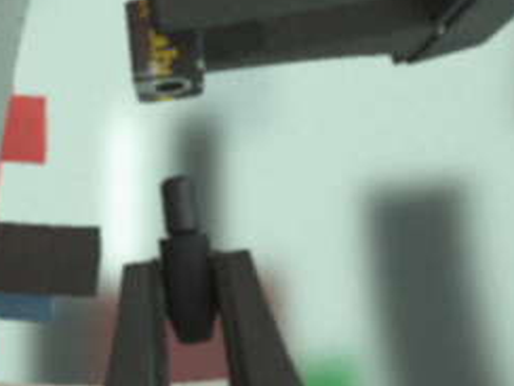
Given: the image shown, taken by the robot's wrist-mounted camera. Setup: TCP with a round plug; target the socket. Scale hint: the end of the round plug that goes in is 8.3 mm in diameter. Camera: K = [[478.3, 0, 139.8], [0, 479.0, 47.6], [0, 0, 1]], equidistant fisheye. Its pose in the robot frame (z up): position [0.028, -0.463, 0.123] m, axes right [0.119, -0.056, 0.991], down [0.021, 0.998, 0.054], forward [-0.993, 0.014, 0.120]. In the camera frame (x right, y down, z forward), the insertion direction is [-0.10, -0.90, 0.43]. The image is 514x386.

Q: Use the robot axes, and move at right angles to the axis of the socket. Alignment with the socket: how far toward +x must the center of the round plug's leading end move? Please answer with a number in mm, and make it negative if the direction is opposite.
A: -6.6
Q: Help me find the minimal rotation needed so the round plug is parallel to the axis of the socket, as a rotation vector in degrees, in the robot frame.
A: [0, 0, 0]
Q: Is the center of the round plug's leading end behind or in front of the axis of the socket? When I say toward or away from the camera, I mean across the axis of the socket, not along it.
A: In front
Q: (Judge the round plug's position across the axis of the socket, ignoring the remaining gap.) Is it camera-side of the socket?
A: Yes.
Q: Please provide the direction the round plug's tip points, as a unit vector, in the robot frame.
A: [-0.46, -0.88, -0.10]
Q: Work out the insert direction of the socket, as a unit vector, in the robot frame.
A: [-0.46, -0.88, -0.10]
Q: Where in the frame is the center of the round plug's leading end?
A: [176, 177]
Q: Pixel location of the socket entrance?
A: [169, 86]
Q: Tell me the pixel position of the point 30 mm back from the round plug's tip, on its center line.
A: [191, 303]
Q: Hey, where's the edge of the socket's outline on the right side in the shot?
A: [185, 84]
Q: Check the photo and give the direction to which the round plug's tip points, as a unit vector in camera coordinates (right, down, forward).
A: [-0.10, -0.90, 0.43]
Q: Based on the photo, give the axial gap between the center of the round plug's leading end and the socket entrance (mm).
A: 25.9 mm
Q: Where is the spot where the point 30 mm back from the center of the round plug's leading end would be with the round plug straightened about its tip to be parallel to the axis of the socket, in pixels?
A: [191, 303]
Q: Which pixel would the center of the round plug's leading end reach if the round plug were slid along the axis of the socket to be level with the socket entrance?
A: [163, 77]
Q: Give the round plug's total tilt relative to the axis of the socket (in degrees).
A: 0.0°
